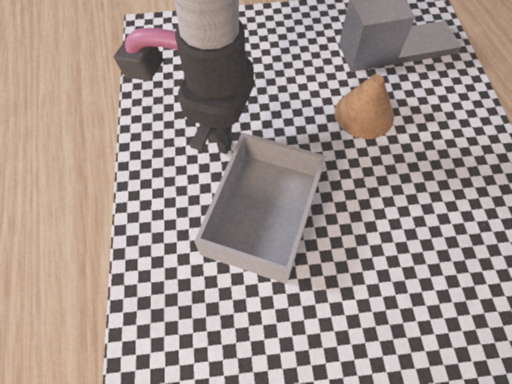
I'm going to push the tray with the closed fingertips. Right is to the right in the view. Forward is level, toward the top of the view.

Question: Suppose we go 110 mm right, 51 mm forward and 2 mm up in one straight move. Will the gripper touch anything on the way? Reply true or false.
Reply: true
